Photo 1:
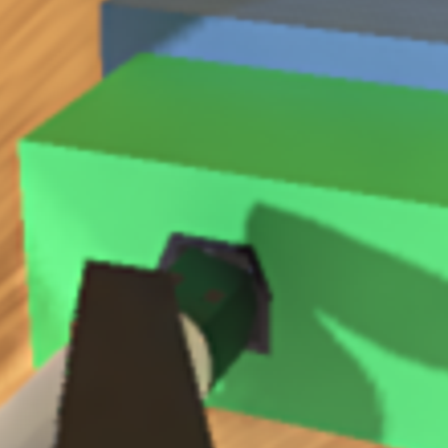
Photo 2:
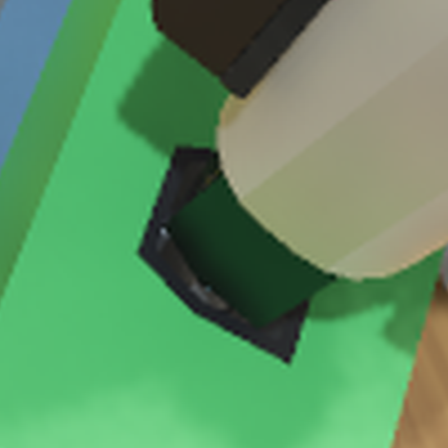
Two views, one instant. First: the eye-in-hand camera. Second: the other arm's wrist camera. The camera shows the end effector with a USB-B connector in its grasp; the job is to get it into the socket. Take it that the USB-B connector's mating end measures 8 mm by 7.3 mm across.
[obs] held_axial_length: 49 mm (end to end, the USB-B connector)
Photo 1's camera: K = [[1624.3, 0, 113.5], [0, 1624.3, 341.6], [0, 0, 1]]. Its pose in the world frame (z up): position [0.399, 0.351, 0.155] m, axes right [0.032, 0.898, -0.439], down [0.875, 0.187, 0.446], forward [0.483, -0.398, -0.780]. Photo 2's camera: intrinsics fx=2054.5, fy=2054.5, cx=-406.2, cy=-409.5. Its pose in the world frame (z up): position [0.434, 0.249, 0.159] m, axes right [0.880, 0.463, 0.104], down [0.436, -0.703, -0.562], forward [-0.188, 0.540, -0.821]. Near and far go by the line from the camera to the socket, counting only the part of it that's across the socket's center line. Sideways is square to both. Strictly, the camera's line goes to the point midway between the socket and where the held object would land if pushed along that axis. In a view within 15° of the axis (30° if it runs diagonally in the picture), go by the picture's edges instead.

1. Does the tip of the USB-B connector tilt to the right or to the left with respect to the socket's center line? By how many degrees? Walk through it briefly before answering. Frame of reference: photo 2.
Tip at (238, 234)
20 mm back along its center line: (387, 122)
If it were straight, that would be at (382, 112)
The difference has a component of 3.1 px to the right
At about 19.25 px/mm, that's 3.1 / 19.25 = 0.2 mm
Its tail end leans asin(0.2 / 20) = 1° that way, so its tip points to the left
=> Left, 1°
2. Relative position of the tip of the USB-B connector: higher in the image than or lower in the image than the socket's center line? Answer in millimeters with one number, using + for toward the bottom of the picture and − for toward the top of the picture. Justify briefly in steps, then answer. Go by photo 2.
Tip at (238, 234), socket at (235, 239)
Gap along the axis ≈ 0.3 mm
Pushed straight in, it lands at (236, 235)
Its miss has a component of 4.2 px toward the top of the picture
Scale that way ≈ 17.52 px/mm
Offset = 4.2 / 17.52 = 0.2 mm
=> -0.2
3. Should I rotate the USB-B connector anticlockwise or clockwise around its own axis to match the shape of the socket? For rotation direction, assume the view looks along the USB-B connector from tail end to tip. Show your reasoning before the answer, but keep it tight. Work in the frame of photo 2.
Across its tip, its midline runs from (186, 191) to (291, 278)
Matched to the socket, that would run from (180, 203) to (297, 266)
So it's rolled about 14° clockwise
=> Anticlockwise
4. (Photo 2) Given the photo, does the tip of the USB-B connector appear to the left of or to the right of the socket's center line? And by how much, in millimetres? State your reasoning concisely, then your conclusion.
Tip at (238, 234), socket at (235, 239)
Gap along the axis ≈ 0.3 mm
Pushed straight in, it lands at (236, 235)
Its miss has a component of 1.7 px to the right
Scale that way ≈ 16.66 px/mm
Offset = 1.7 / 16.66 = 0.1 mm
=> Right, 0.1 mm
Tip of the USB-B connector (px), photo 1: (213, 293)
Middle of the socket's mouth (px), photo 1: (212, 292)
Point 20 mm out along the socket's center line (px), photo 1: (106, 406)
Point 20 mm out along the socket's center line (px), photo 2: (379, 119)
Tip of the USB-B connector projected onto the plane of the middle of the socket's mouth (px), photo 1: (215, 292)
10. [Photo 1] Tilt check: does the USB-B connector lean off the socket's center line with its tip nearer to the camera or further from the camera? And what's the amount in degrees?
Nearer, 1°
